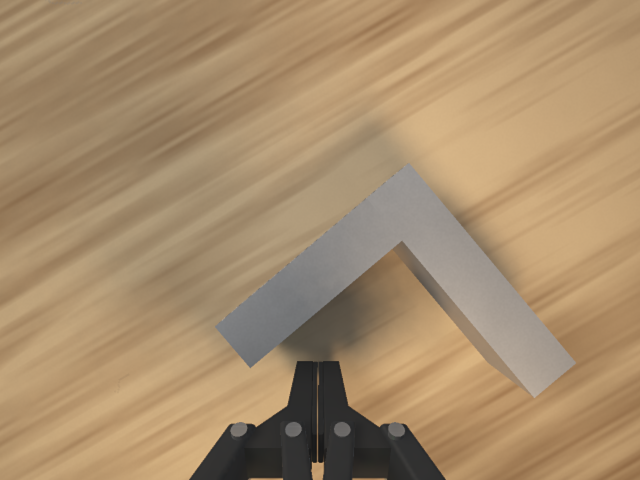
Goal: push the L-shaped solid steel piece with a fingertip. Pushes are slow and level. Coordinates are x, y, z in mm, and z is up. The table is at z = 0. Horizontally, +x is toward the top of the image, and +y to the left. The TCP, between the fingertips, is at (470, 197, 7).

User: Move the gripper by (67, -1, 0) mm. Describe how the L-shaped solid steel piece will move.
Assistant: It slides, and turns clockwise by about 50° (seen from above).
